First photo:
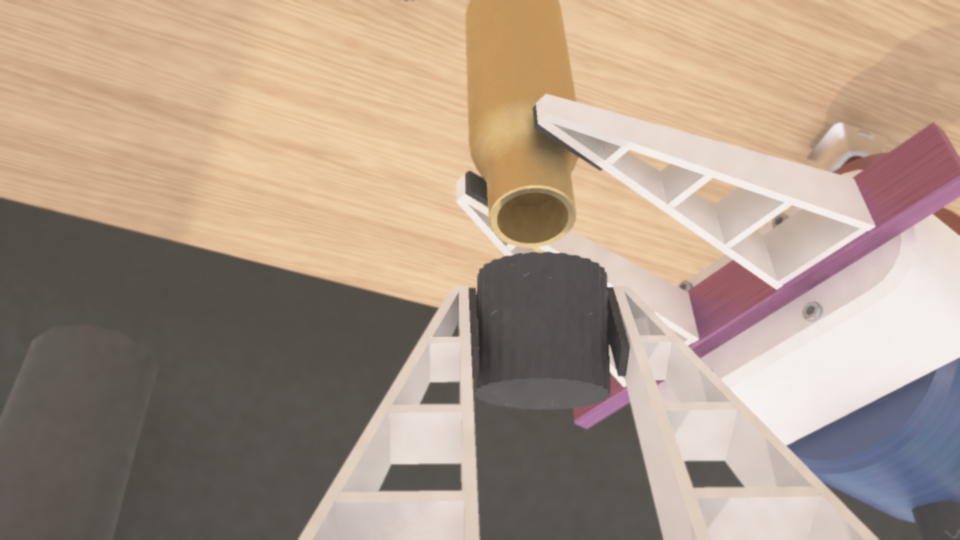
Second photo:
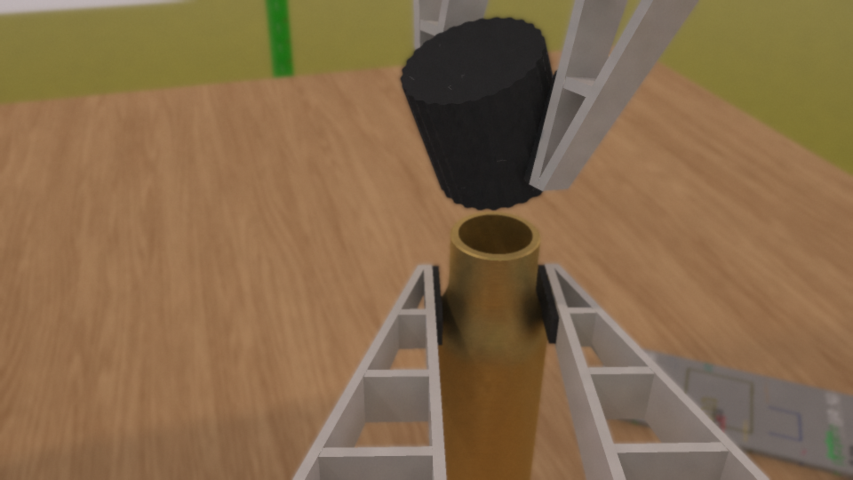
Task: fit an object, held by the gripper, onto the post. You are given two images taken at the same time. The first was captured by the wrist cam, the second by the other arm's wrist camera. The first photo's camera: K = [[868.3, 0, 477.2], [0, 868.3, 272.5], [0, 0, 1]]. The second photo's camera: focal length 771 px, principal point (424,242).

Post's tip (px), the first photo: (532,218)
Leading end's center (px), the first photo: (541,276)
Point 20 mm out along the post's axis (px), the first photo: (539,289)
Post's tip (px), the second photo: (495,233)
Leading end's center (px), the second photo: (502,163)
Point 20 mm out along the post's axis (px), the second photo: (501,145)
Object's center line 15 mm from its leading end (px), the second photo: (484,101)
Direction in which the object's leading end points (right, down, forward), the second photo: [0.29, 0.68, 0.67]
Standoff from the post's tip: 16.4 mm
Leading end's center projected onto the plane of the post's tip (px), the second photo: (497,235)
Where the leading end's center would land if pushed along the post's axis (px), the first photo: (536,218)
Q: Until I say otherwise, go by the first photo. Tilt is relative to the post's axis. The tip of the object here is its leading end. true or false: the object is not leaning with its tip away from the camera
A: true
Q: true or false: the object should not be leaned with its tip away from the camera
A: false
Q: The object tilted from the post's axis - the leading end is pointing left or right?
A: Right
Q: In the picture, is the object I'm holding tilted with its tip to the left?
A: No
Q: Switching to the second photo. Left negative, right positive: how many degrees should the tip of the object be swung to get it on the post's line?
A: -16°
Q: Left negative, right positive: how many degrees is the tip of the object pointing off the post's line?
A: 16°
